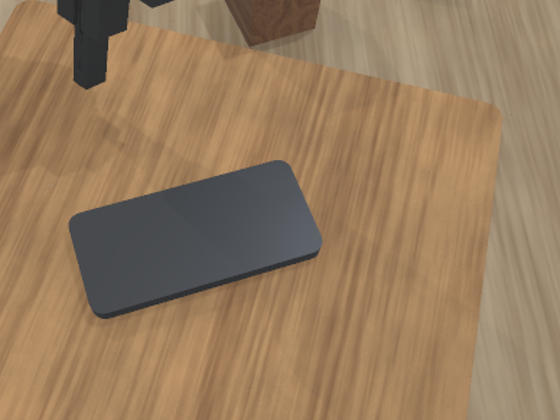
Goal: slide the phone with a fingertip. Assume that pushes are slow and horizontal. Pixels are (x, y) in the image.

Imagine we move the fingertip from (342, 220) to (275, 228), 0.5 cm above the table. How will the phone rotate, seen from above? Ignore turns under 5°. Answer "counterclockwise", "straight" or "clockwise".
straight
